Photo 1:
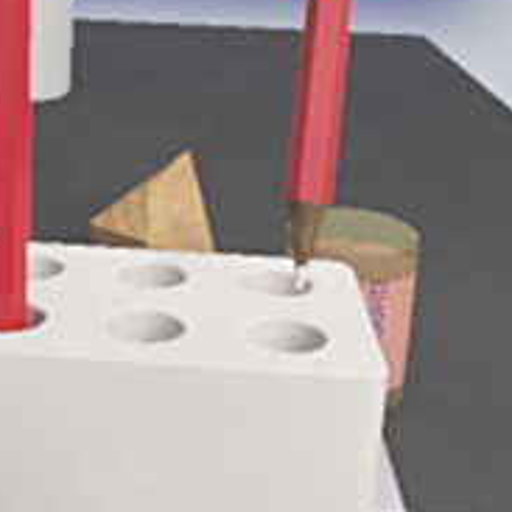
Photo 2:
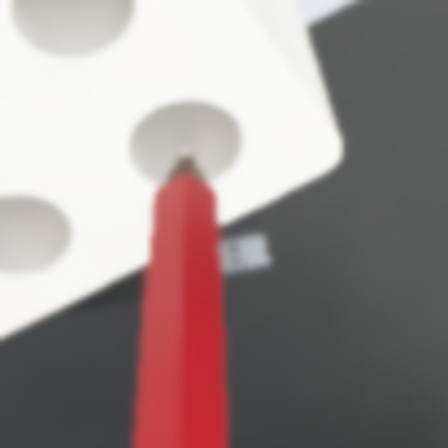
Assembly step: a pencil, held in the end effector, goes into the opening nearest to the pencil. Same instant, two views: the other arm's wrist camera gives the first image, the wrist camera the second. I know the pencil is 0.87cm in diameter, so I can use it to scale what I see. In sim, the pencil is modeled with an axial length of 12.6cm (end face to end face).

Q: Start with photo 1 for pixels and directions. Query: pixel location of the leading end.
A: [298, 289]
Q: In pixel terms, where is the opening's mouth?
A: [285, 334]
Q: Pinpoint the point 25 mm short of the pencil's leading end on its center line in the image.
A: [312, 159]
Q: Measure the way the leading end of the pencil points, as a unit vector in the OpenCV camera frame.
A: [-0.12, 0.99, -0.07]
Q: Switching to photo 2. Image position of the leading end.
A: [186, 152]
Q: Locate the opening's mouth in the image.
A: [184, 147]
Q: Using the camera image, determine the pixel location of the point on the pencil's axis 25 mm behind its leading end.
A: [185, 238]
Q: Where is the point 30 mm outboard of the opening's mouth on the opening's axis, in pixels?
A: [215, 313]
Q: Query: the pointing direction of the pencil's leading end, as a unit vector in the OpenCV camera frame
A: [0.01, -0.40, 0.92]
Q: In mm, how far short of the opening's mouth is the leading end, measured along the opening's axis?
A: 7.4 mm
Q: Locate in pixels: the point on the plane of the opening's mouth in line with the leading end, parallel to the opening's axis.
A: [179, 115]
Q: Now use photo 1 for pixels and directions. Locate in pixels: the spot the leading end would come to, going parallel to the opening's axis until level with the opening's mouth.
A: [295, 324]
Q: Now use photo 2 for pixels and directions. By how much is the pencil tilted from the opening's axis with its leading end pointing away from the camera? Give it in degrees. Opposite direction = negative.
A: 19
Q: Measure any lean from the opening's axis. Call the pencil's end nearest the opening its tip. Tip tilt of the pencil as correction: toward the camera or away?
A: As correction, the tip should be tilted 19° toward the camera.
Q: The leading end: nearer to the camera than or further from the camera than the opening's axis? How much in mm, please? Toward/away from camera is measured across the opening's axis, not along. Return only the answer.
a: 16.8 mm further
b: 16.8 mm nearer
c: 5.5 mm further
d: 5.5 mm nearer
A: d
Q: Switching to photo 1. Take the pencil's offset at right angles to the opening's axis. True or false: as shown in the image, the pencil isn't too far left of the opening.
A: True
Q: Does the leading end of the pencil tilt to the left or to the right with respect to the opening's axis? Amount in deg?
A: 1° left
